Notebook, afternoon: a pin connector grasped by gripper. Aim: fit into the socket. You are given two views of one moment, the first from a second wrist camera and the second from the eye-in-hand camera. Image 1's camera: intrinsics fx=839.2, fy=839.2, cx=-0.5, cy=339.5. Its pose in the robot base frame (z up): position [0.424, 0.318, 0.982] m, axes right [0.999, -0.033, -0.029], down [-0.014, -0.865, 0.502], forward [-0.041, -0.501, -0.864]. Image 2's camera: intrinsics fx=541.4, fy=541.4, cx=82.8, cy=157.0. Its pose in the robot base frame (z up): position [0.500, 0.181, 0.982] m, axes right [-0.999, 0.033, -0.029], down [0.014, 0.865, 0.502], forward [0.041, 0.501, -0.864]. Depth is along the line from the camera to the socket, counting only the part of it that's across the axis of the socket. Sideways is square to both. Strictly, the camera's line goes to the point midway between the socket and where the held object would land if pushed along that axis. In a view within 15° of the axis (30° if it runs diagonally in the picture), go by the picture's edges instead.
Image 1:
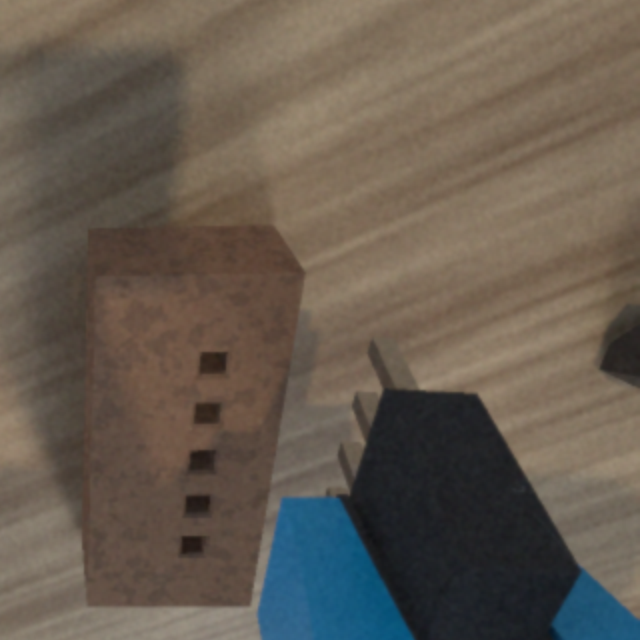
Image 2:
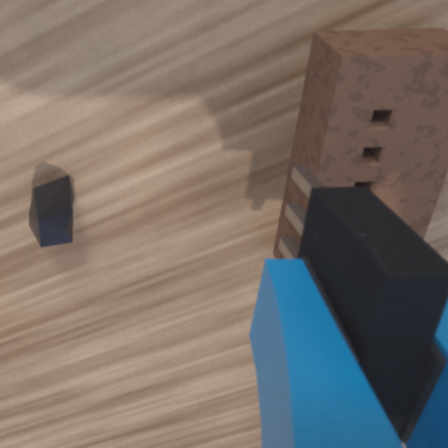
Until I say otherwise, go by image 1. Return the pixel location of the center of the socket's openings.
(202, 462)
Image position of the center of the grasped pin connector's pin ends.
(348, 448)
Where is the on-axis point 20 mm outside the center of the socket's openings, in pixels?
(233, 567)
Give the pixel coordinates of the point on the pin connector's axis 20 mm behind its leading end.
(393, 573)
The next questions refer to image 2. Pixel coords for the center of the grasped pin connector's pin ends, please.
(285, 242)
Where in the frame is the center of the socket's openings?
(362, 190)
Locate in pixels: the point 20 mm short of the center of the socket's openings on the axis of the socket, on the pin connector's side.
(411, 254)
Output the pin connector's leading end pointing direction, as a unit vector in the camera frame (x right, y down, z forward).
[-0.04, -0.43, 0.90]
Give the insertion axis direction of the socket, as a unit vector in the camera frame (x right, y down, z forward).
[0.03, -0.50, 0.86]
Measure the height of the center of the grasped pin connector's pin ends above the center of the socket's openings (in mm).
7.1 mm
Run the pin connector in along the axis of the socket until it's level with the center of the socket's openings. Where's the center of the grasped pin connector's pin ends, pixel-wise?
(275, 221)
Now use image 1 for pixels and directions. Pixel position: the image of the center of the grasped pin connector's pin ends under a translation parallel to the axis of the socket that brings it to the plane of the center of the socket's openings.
(331, 416)
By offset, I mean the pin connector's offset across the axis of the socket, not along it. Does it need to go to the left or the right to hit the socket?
left
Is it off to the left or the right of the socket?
right
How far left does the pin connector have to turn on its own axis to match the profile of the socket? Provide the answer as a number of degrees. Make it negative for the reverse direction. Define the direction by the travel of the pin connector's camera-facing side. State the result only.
2
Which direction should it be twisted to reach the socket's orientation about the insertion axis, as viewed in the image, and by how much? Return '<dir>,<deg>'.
counterclockwise,2
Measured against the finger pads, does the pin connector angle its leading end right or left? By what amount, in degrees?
Right, 4 degrees
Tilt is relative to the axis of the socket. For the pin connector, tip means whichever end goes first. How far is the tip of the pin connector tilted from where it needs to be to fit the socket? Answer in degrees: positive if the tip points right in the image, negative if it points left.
+6°
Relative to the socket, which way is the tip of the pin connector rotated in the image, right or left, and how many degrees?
Right, 6 degrees
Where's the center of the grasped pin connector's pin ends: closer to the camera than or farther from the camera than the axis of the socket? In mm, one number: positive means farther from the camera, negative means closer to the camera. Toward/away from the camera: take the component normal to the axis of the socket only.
-0.3
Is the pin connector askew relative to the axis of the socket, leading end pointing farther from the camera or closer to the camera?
Closer
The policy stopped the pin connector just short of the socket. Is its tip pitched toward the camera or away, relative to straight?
Its tip is pitched toward the camera.
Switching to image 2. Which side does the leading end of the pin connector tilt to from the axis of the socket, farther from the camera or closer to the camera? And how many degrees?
Farther, 1 degree
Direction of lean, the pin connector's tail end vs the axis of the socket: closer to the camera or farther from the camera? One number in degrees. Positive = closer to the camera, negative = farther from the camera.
1
